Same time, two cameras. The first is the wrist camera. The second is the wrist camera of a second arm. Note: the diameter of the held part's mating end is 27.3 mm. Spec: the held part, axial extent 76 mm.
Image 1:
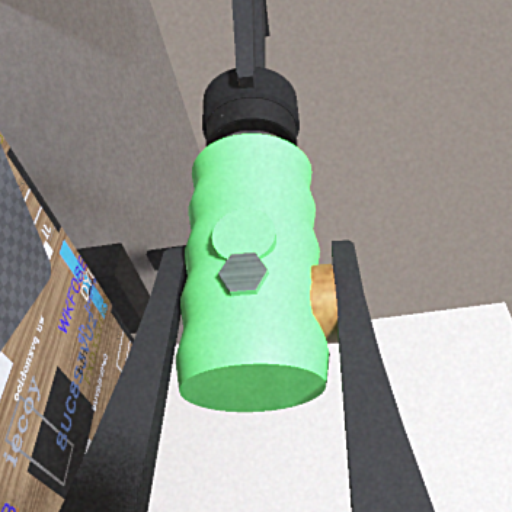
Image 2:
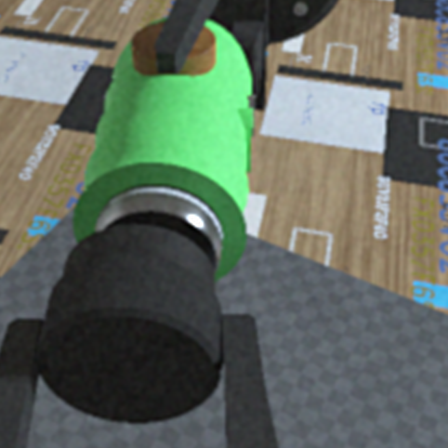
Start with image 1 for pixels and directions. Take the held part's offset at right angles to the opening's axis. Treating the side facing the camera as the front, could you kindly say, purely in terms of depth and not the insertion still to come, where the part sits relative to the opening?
In front of it
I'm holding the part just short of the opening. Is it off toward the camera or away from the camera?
It's off toward the camera.
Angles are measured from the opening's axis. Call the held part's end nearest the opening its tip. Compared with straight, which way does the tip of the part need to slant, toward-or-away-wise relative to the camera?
Toward the camera
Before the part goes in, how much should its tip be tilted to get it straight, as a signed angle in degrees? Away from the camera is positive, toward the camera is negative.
-2°
